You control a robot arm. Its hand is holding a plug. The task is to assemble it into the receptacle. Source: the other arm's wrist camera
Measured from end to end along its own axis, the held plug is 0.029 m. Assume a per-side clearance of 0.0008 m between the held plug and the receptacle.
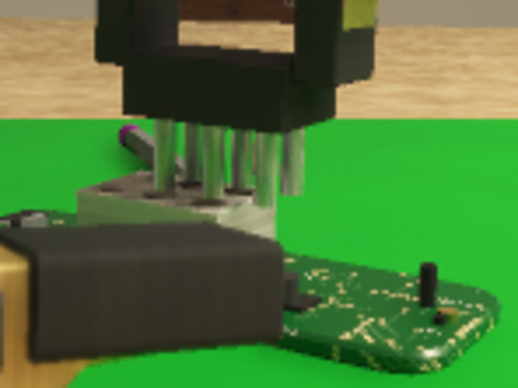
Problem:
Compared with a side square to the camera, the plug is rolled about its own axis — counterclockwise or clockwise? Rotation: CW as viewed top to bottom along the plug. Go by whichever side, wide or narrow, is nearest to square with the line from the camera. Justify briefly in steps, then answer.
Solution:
Across its bottom, its midline runs from (172, 183) to (285, 200)
Square to the camera, that would run from (162, 189) to (292, 193)
So it's rolled about 29° clockwise
Answer: Clockwise

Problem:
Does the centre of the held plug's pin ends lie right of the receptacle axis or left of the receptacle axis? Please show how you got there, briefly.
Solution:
Bottom at (227, 191), receptacle at (176, 189)
Gap along the axis ≈ 0.4 mm
Pushed straight in, it lands at (227, 193)
Its miss has a component of 50.7 px right
Scale that way ≈ 4.74 px/mm
Offset = 50.7 / 4.74 = 10.7 mm
Answer: Right
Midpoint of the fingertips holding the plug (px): (231, 70)
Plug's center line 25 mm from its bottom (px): (231, 73)
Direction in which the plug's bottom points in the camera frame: [-0.04, 0.99, 0.12]
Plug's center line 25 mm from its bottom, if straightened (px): (229, 74)
